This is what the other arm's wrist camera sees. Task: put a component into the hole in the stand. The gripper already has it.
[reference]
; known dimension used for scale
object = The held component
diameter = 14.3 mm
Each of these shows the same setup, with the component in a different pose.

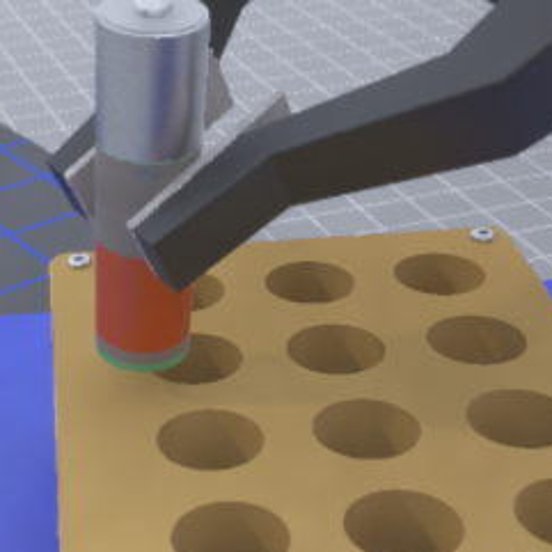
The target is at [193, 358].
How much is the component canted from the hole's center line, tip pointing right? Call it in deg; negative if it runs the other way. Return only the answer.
-3
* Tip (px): [142, 346]
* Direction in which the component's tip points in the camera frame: [-0.02, 0.71, 0.70]

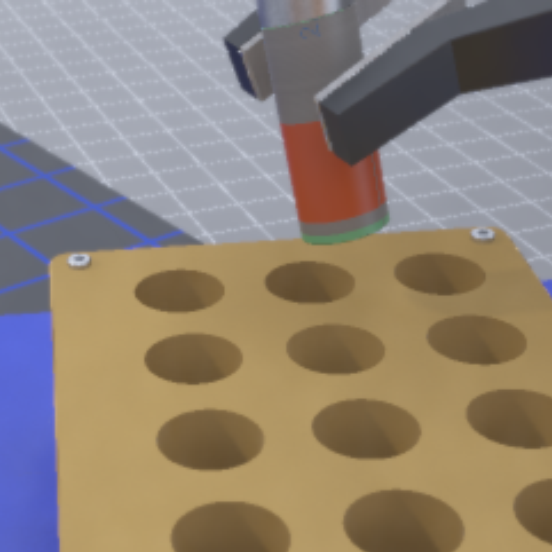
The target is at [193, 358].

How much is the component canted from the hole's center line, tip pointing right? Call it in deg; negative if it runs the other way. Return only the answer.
14
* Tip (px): [345, 230]
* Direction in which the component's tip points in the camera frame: [0.26, 0.85, 0.47]

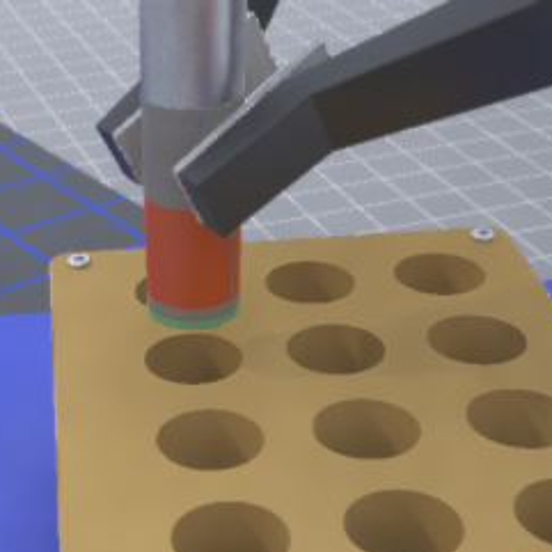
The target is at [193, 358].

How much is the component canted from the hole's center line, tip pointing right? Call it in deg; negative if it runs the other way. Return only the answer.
0
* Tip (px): [193, 308]
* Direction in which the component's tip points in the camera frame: [0.04, 0.77, 0.64]
